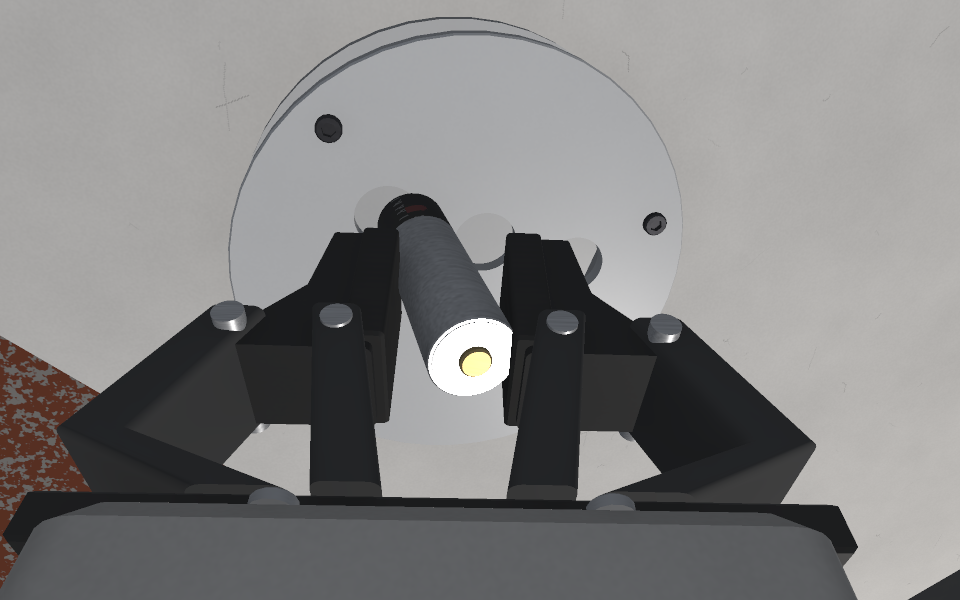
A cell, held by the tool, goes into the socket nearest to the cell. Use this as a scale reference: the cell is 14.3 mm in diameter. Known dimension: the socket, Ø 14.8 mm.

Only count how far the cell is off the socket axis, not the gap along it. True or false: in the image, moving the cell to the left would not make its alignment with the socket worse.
True

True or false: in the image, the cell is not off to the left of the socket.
True

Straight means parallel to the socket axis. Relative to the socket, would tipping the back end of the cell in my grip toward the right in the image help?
No

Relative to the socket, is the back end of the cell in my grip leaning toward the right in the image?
Yes

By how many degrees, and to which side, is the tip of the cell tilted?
6° to the left

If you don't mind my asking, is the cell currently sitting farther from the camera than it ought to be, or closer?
closer
